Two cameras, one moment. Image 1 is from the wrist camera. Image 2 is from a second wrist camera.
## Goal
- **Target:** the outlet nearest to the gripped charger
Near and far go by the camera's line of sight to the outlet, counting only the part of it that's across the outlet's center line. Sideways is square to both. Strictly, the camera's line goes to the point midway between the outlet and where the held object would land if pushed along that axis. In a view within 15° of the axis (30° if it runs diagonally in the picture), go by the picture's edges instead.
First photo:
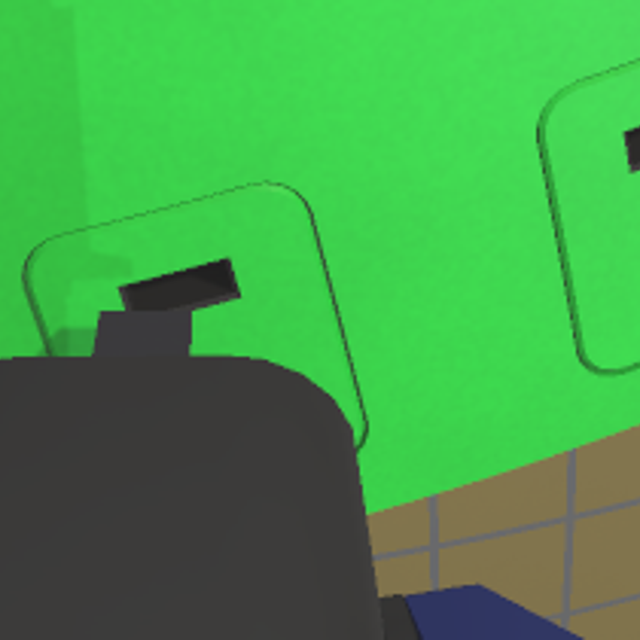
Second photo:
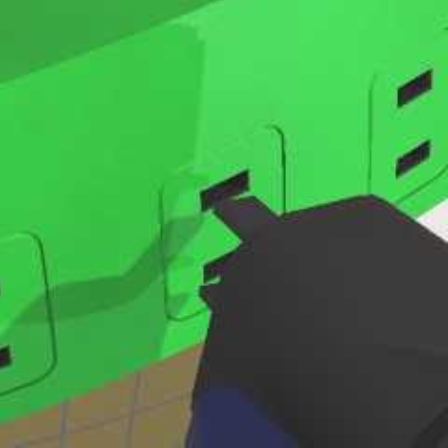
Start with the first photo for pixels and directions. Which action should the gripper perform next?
Swing the gripped charger's back end 5 degrees right, pivoting on its tip. Twist it 13 degrees counterclockwise, as seen from its back end. Shift the gripped charger 4.0 mm right and 1.3 mm away from the camera. Then slide it straight in.
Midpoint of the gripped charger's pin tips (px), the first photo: [149, 393]
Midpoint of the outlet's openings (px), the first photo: [201, 361]
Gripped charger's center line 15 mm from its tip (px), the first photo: [137, 518]
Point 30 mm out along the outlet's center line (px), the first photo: [238, 627]
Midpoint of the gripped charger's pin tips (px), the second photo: [225, 245]
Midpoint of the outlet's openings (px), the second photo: [226, 228]
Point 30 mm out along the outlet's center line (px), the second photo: [353, 335]
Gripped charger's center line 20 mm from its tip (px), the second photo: [298, 320]
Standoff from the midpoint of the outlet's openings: 5.6 mm
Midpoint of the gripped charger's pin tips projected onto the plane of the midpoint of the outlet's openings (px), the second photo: [204, 227]
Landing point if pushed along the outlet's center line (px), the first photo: [146, 353]
